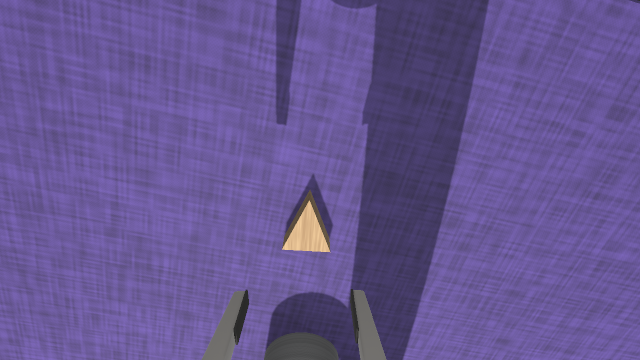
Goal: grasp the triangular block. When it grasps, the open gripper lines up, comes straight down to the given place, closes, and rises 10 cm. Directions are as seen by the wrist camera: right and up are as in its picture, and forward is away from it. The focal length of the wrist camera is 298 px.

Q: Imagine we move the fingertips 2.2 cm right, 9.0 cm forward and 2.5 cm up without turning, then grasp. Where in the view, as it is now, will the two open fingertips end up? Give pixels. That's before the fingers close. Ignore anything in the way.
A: (301, 223) and (365, 222)

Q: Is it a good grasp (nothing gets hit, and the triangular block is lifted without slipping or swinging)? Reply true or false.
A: false

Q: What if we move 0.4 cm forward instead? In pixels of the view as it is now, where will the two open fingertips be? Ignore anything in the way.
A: (250, 293) and (349, 292)

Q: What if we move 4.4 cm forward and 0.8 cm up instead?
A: (264, 258) and (343, 257)
